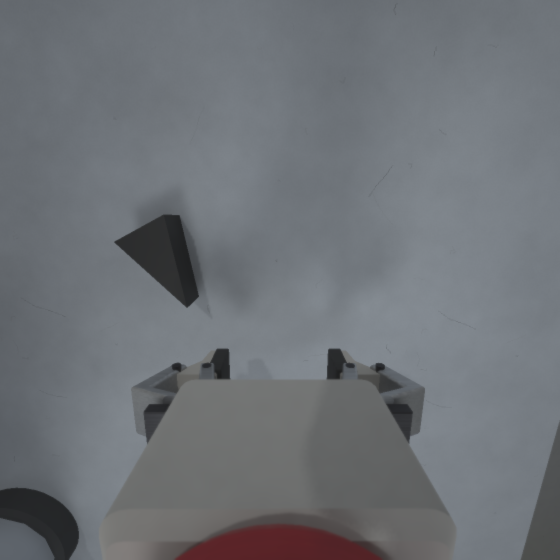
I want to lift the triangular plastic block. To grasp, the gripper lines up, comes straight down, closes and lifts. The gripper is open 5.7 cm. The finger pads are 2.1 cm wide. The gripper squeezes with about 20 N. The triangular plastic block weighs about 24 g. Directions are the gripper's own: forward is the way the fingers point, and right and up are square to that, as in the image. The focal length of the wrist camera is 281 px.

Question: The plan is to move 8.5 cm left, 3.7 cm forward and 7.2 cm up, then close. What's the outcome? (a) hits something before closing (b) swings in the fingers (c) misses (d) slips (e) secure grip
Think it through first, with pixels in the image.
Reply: Open fingertips: [105, 238] and [192, 238]
Their height above the table: 1.0 cm
Way in: clear.
The fingers overlap it by 1.7 cm from their tips.
Width at the pads: 3.5 cm
Once gripped, the pads press on it about 5° from head-on.
Weight: about 24 g
Center of mass: [164, 253], 1.1 cm horizontally from the middle of where it's gripped
The pads can hold that.
Answer: e

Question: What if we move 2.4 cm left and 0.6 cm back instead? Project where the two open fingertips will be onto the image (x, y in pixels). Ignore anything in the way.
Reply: [186, 372] and [287, 372]

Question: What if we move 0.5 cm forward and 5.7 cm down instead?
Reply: [234, 442] and [322, 442]
